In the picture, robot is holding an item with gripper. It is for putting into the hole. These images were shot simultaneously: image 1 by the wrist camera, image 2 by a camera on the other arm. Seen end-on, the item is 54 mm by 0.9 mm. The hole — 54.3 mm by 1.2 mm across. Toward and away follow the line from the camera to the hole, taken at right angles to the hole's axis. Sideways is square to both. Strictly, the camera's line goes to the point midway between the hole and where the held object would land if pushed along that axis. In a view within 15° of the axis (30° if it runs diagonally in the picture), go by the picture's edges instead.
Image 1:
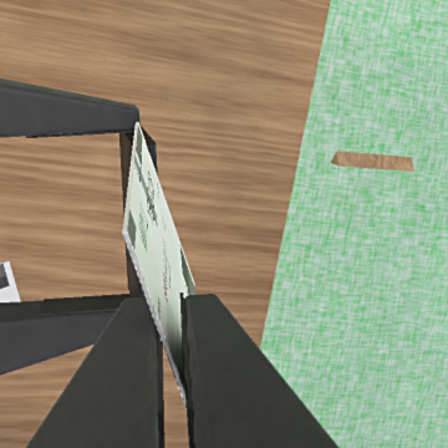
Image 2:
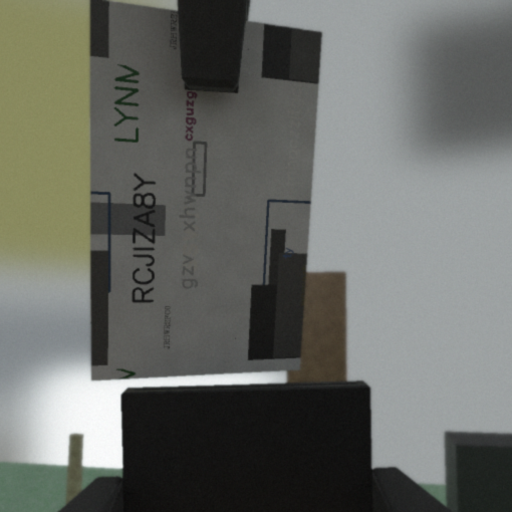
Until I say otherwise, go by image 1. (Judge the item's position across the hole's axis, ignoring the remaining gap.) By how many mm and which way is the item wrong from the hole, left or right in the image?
10 mm right

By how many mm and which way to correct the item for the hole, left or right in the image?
10 mm left

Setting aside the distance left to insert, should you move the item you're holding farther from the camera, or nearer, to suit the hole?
Farther

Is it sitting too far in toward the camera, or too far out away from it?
Too far in toward the camera

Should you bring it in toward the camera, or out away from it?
Out away from it

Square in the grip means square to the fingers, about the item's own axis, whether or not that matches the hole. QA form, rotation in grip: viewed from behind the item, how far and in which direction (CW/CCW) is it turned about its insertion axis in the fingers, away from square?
15.9° CCW

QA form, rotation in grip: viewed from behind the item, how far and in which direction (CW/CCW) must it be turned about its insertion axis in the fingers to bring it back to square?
15.9° CW

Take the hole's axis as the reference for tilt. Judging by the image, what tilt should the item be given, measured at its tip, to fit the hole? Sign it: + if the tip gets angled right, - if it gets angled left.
-9.8°

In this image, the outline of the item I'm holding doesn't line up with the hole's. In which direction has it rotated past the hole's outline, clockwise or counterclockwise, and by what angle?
Counterclockwise, 15.9°.
